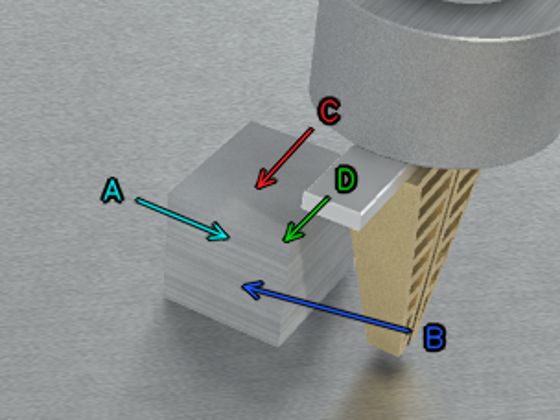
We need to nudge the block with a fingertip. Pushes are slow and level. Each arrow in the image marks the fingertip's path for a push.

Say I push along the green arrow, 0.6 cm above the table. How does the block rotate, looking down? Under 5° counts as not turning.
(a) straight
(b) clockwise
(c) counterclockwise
a
